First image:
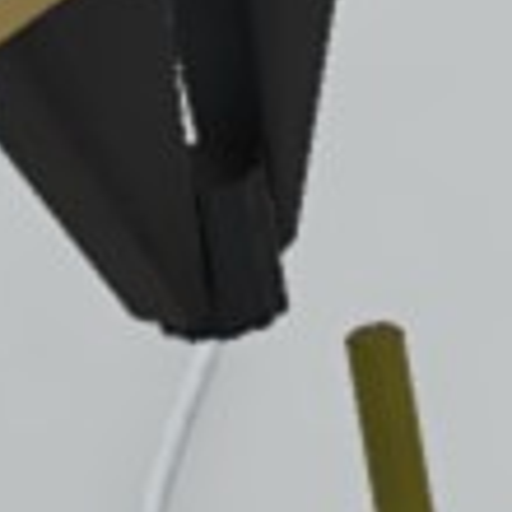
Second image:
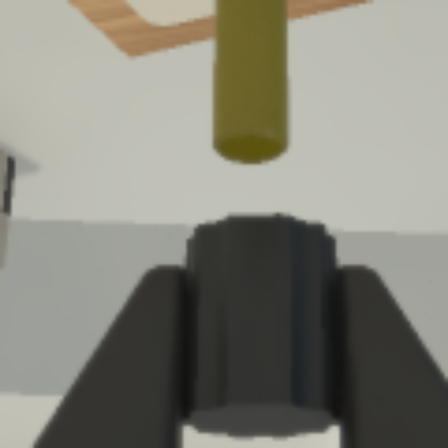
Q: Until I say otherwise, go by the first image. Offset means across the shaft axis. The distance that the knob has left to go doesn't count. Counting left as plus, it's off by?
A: 16.3 mm

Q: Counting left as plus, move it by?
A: -16.3 mm

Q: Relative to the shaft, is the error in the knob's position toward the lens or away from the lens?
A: Away from the lens
